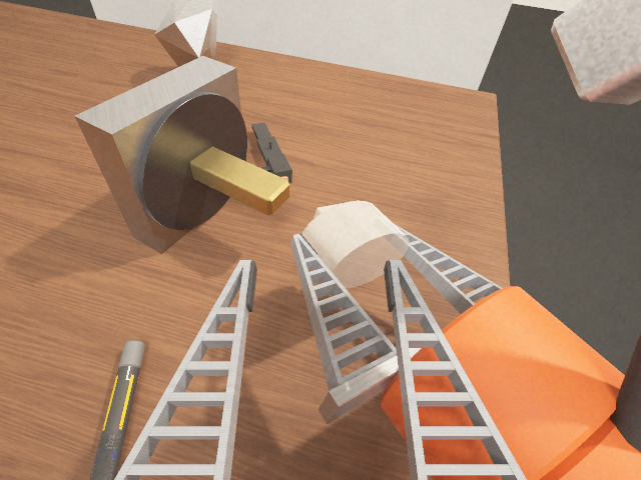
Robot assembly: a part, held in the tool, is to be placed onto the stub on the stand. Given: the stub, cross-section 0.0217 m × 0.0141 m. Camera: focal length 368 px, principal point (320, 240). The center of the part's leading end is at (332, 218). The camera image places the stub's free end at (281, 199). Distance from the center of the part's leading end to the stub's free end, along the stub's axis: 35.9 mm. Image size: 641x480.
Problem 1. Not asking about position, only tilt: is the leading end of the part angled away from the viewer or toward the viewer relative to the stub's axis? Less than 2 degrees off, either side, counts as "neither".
Away
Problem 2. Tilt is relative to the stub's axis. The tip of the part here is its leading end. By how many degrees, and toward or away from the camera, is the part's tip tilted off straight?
19.1 degrees, away from the camera.
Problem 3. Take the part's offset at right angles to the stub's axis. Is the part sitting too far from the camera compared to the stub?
No
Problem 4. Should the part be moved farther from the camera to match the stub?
Yes
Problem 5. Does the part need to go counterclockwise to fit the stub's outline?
Yes
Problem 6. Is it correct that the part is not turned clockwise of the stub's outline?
No
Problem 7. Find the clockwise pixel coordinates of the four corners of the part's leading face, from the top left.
(316, 207), (357, 200), (346, 228), (306, 237)
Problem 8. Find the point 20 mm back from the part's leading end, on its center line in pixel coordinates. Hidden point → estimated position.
(353, 242)
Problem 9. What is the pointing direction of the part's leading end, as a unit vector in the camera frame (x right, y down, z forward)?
[-0.54, -0.64, 0.55]
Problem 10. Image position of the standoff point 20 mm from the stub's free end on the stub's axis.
(309, 212)
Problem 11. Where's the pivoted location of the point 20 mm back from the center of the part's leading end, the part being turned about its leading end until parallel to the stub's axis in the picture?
(364, 234)
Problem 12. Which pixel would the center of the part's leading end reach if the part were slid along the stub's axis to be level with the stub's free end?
(278, 193)
